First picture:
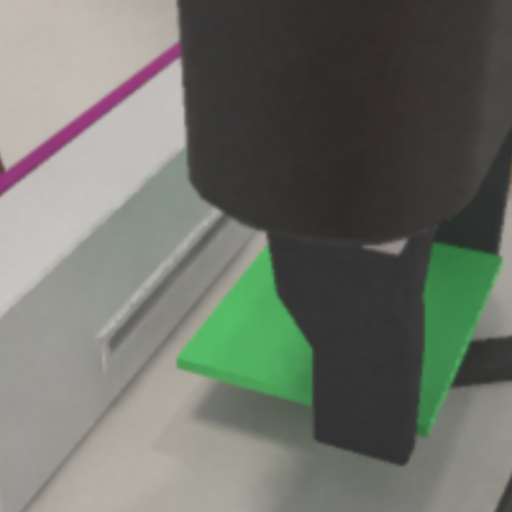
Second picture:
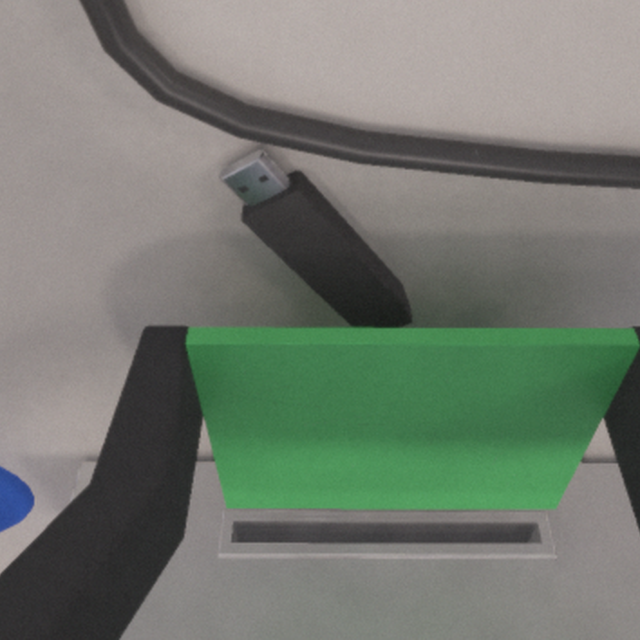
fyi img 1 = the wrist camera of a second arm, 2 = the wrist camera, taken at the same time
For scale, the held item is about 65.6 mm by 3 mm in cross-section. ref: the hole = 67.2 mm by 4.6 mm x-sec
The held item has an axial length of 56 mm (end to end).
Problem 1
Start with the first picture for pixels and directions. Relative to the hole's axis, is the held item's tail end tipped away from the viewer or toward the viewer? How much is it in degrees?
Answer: 0 degrees

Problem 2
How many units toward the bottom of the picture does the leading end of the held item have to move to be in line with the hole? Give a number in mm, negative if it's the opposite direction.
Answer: 0.3

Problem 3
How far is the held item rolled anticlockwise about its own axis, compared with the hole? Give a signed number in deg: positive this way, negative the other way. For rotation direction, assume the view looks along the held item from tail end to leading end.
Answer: 0
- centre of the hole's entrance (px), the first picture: (179, 270)
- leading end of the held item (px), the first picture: (239, 283)
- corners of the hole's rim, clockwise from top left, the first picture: (236, 198), (236, 213), (110, 356), (108, 340)
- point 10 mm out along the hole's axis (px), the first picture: (216, 278)
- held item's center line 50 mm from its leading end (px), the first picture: (443, 331)
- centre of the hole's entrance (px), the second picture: (385, 532)
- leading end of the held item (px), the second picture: (390, 501)
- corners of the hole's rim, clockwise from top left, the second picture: (233, 521), (537, 522), (542, 543), (230, 542)
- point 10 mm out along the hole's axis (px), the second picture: (388, 512)
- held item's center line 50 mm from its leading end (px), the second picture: (408, 358)
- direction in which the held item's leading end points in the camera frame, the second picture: [0.00, 0.73, 0.68]
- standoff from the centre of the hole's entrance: 16.3 mm
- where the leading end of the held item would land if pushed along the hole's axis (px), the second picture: (386, 534)
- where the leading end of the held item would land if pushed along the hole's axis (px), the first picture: (179, 268)
